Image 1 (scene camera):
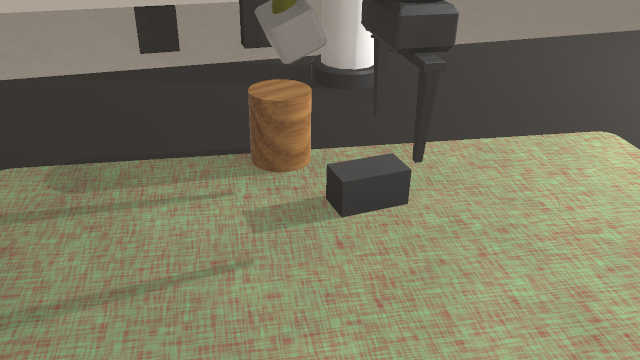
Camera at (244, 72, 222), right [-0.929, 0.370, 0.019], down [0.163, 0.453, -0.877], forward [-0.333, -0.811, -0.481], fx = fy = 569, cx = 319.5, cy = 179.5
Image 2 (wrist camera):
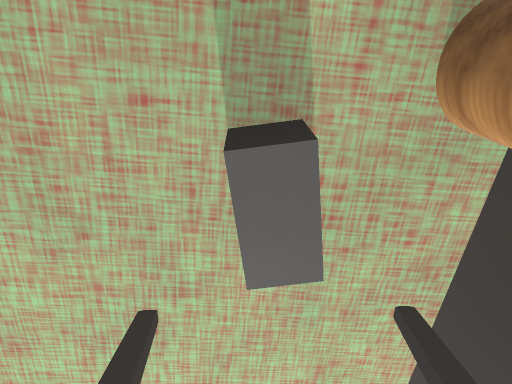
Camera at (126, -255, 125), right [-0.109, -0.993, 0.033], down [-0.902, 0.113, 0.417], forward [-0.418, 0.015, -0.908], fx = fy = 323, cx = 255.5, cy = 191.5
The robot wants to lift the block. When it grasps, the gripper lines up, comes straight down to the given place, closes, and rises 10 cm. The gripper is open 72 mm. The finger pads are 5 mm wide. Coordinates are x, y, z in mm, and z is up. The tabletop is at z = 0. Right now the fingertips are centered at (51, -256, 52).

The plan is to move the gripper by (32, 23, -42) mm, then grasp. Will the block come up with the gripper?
No.

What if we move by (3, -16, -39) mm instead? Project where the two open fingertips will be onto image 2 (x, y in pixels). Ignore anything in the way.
(218, 231) and (393, 230)

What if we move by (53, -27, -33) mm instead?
(226, 105) and (444, 106)
